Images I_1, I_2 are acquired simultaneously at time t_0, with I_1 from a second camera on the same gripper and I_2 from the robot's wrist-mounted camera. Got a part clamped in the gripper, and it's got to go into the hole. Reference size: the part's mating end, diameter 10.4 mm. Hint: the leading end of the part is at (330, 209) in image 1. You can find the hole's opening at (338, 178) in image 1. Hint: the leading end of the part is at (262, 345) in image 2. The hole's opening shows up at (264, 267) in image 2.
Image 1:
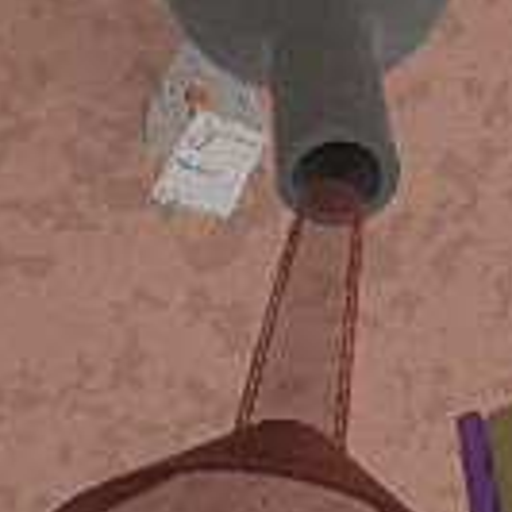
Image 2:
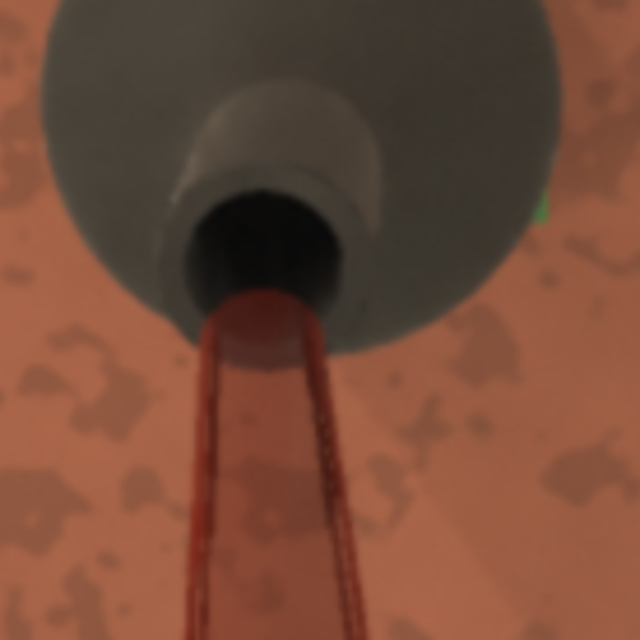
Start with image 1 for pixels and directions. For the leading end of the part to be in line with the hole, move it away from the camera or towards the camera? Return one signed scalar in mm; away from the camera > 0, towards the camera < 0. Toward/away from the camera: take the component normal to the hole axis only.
2.6

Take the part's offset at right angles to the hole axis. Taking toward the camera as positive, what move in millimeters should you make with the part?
-2.6 mm

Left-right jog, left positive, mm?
-1.4 mm

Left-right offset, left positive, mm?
1.4 mm

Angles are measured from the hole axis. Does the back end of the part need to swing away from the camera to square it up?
Yes

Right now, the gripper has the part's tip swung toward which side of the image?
Right
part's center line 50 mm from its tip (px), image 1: (281, 484)
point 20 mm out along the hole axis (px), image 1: (351, 279)
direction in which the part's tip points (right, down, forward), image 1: [0.09, -0.45, 0.89]
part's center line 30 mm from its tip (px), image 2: (274, 590)
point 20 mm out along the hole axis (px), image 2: (246, 345)
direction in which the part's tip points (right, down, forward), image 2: [-0.09, -0.41, 0.91]
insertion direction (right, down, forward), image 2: [-0.02, -0.23, 0.97]
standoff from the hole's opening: 9.8 mm
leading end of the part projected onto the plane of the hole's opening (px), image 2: (270, 307)
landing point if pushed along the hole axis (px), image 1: (325, 162)
